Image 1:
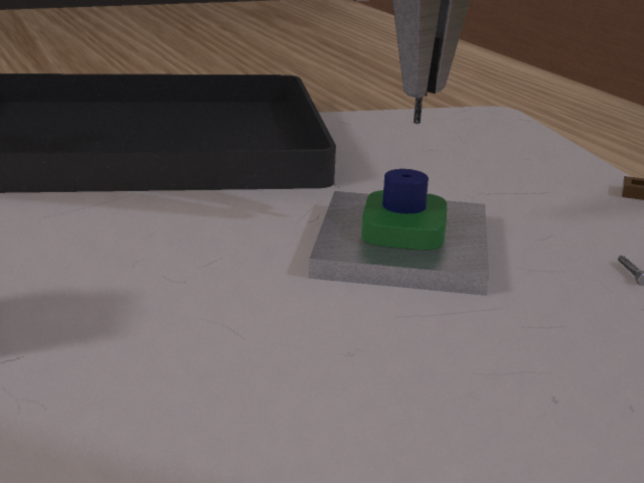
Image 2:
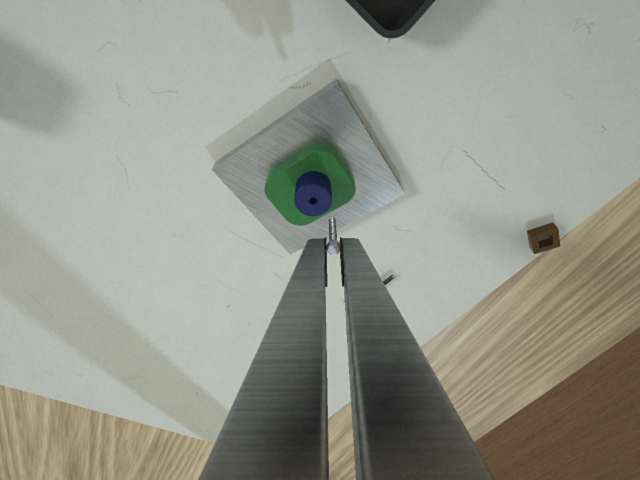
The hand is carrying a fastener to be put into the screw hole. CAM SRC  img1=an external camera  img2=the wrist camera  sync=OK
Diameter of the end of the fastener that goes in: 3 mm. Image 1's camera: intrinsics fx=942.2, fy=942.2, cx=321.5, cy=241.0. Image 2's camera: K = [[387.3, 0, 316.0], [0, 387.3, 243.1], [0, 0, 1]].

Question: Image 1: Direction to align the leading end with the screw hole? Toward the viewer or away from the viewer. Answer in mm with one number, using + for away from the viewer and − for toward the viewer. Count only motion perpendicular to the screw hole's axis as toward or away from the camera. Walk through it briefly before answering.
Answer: Image 1: leading end at x=416, y=123, screw hole at x=406, y=175
Image 2: leading end at x=332, y=219, screw hole at x=313, y=201
Let g be the gap along the axis, d the offset away from image 1's camera, and s the offset to the right in image 1
s ≈ 2.3 mm
In image 1 it looks 20.3 mm out along the axis: 0.95 g + 0.33 d = 20.3
In image 2 it looks 7.9 mm across the axis (right is positive): 0.8 d + 0.6 s = 7.9
Solving: g = 18.5 mm, d = 8.2 mm
Answer: -8.2
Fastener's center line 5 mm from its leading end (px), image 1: x=417, y=110
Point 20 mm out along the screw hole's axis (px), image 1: x=410, y=125
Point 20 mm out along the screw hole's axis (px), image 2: x=312, y=227
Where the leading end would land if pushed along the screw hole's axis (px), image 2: x=331, y=195
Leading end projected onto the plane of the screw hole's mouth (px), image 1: x=413, y=169
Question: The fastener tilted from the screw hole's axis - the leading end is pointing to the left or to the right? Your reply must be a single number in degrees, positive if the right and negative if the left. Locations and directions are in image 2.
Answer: 0
